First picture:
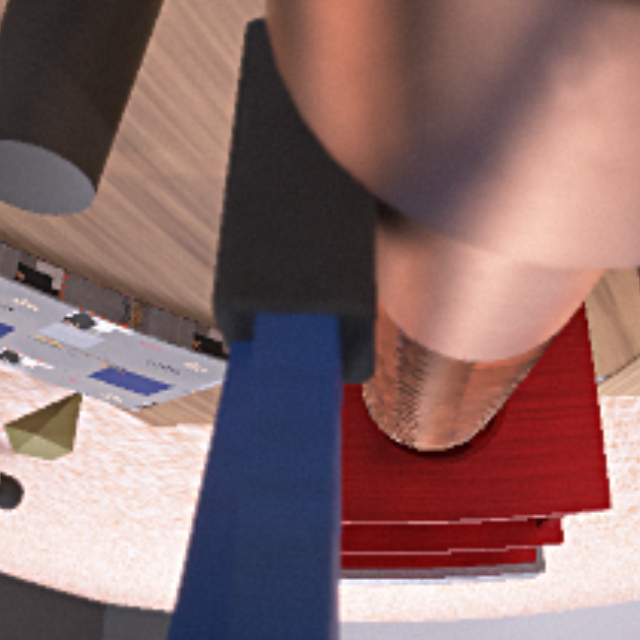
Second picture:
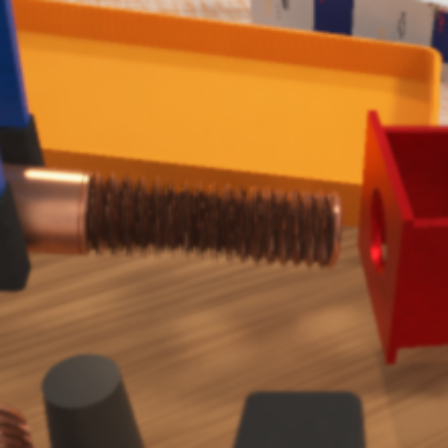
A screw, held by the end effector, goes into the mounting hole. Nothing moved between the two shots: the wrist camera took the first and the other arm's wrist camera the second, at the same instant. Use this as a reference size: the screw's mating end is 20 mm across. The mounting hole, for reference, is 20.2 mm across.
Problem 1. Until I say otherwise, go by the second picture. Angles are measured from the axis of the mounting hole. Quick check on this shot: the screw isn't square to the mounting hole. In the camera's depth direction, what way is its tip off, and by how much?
Away from the camera, 3°

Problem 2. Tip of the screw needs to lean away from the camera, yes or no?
No

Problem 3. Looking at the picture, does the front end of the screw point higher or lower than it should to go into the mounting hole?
lower

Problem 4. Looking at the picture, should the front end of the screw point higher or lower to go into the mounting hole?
higher

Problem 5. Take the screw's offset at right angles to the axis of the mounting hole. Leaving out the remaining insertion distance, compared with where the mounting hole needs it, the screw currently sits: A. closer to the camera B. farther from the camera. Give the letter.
A
